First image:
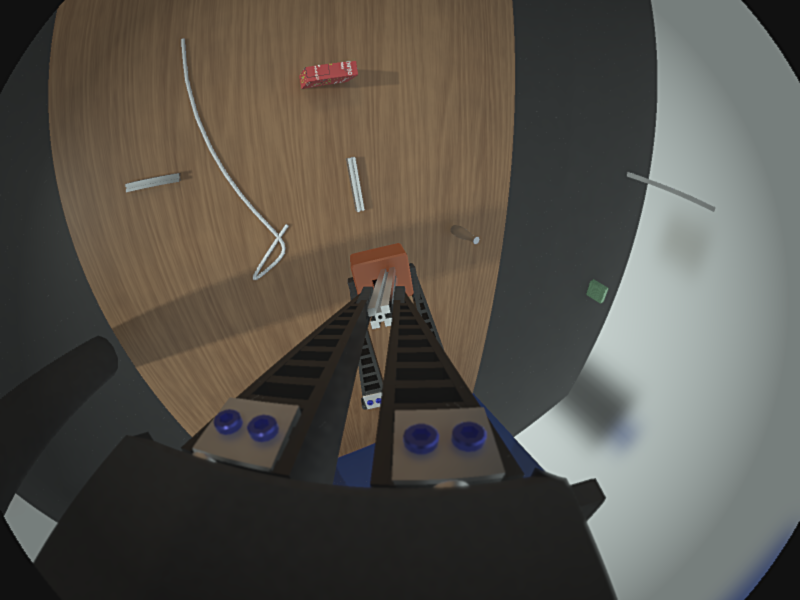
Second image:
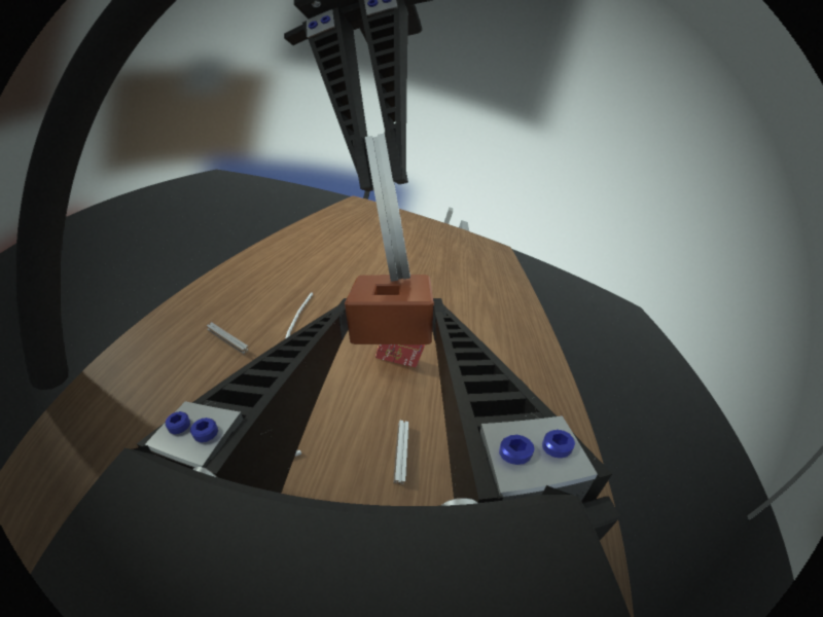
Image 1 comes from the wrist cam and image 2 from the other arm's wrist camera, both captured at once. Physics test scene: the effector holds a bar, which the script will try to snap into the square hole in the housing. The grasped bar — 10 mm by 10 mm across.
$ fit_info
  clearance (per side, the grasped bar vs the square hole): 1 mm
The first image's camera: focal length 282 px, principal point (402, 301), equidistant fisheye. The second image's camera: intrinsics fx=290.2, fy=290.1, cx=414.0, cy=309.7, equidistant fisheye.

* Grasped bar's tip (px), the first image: (389, 274)
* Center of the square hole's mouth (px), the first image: (382, 285)
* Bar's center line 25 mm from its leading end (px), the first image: (387, 285)
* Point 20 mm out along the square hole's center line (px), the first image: (386, 299)
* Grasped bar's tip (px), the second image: (401, 278)
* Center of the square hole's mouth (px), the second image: (387, 289)
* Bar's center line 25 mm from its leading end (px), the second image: (392, 230)
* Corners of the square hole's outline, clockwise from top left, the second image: (376, 284), (399, 284), (398, 294), (373, 294)
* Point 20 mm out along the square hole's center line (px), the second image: (385, 249)
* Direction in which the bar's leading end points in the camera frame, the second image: [0.17, 0.95, 0.25]
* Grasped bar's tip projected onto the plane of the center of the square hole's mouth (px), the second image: (401, 282)
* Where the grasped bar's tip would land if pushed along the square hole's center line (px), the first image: (388, 273)

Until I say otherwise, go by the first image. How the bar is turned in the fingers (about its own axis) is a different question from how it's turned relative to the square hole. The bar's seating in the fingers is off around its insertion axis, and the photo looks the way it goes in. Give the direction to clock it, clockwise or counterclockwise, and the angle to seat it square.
clockwise, 11°

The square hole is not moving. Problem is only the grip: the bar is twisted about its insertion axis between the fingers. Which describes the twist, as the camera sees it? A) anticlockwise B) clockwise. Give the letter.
A

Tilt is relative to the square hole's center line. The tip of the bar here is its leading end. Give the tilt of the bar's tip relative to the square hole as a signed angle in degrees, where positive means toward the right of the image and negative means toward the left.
+9°

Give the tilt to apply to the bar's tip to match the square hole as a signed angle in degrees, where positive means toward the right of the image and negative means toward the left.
-9°

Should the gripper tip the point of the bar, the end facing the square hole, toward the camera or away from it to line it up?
Toward the camera

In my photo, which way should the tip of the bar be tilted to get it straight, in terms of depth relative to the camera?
Toward the camera

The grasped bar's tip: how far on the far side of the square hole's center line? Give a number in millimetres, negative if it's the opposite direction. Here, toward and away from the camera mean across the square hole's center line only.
-7.9

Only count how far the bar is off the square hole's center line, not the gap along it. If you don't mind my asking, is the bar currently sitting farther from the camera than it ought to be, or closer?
closer

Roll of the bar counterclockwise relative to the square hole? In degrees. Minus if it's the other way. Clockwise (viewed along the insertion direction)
2

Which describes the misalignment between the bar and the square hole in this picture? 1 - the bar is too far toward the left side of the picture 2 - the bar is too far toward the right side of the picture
2
